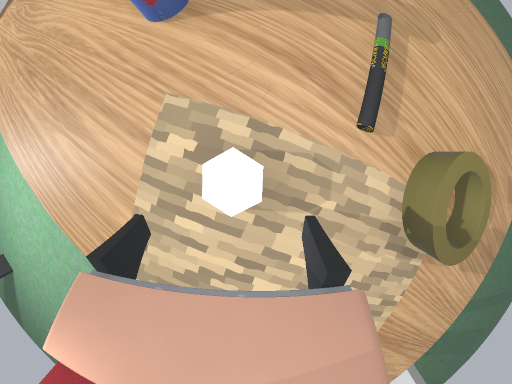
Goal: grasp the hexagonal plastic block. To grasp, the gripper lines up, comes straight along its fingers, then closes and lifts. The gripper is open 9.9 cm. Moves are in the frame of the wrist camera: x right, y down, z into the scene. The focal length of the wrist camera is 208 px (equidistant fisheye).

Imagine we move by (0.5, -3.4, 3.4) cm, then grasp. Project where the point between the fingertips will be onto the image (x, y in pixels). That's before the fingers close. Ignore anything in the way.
(233, 173)

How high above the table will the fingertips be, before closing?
1.7 cm

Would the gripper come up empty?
No

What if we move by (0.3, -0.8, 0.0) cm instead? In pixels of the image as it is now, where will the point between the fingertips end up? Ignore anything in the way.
(224, 213)

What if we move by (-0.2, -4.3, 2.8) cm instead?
(223, 160)
